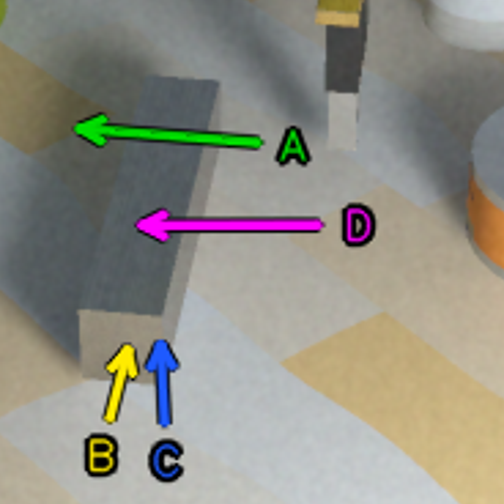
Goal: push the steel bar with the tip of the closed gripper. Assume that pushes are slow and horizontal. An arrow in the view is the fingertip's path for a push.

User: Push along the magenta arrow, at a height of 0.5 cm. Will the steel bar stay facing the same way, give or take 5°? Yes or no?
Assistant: No

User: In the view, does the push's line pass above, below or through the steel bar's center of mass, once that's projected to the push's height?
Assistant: Above it

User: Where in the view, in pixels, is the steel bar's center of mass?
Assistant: [154, 222]

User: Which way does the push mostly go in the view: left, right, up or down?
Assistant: left

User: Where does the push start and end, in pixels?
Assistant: From [318, 224] to [142, 225]
